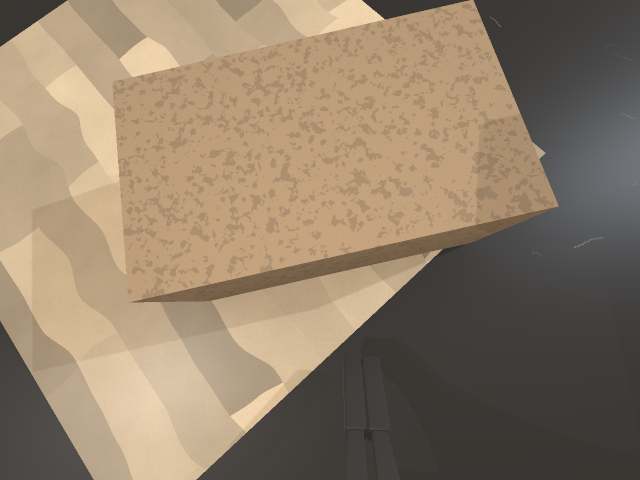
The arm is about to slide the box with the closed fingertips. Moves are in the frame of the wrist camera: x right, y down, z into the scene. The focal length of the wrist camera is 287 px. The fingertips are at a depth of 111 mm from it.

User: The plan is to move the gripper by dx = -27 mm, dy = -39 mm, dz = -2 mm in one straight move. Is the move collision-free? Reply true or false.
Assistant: false

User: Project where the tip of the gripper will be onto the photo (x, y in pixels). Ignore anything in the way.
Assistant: (291, 262)

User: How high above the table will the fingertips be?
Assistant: 24 mm
